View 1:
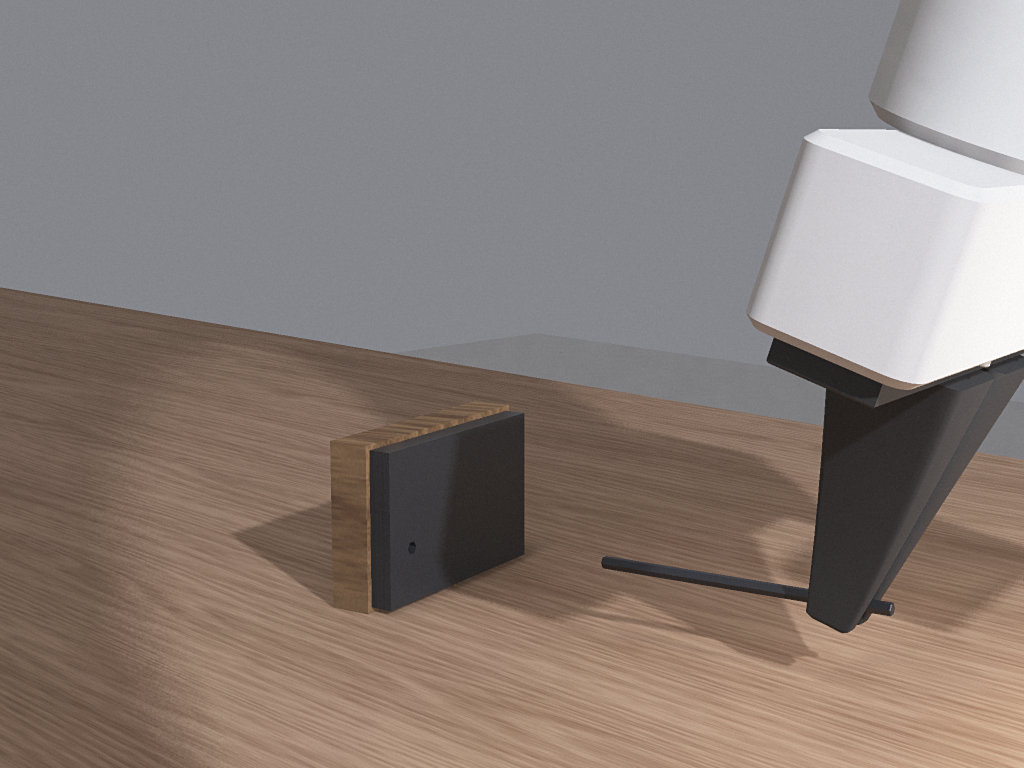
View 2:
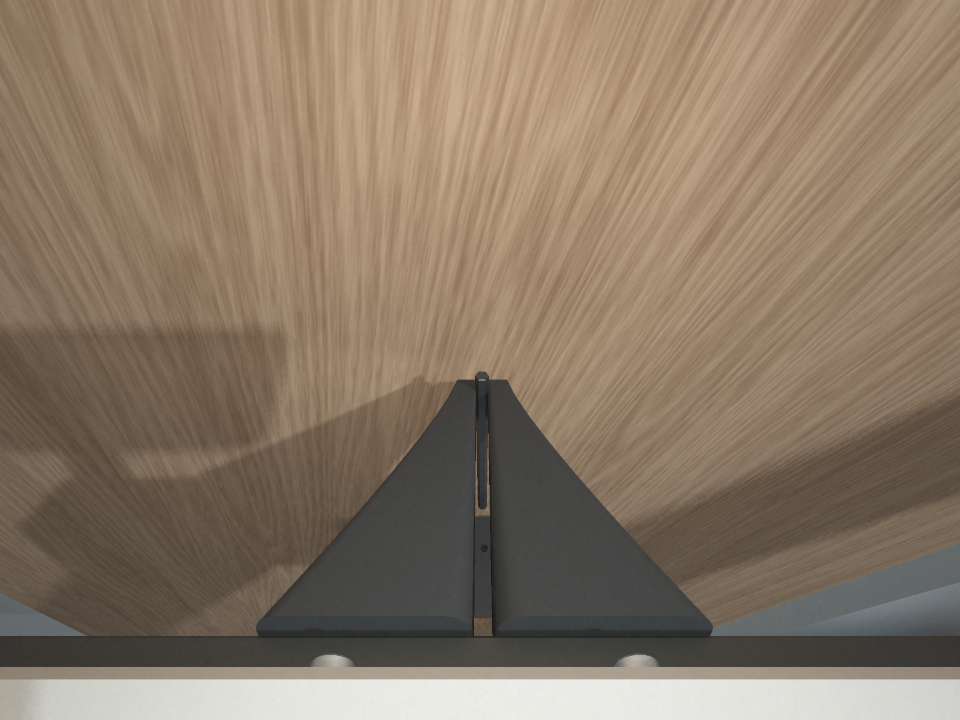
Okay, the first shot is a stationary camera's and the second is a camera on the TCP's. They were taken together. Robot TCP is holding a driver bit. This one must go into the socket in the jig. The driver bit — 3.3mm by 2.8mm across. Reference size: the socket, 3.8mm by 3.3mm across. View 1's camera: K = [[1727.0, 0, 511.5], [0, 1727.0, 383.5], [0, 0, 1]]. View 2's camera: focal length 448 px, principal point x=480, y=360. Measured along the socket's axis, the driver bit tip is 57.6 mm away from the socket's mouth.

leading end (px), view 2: x=482, y=506
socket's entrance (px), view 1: x=412, y=548

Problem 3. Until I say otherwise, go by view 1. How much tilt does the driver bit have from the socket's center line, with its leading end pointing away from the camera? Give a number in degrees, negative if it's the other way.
-0.3
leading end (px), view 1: x=603, y=562
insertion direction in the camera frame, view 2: [0.00, 0.66, 0.75]

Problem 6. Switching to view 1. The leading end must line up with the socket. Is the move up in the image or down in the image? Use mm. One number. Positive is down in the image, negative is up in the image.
5

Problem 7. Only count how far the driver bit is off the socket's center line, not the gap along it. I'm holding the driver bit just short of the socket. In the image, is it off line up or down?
up

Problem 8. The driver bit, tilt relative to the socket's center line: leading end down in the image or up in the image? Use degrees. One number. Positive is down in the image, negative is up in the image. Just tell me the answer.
0.0
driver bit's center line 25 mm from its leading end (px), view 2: x=482, y=473
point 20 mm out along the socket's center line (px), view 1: x=474, y=558

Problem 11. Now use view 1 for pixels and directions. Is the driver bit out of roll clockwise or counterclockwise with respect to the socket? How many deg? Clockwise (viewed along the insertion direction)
Hard to tell from this view: probably between 27.0° clockwise and 7.0° counterclockwise. A closer look or another angle would help.
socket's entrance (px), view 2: x=484, y=548
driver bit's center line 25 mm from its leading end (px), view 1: x=694, y=577
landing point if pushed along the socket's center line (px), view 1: x=414, y=530
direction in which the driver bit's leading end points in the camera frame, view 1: [-0.85, -0.09, 0.52]
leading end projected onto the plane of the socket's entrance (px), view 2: x=481, y=558
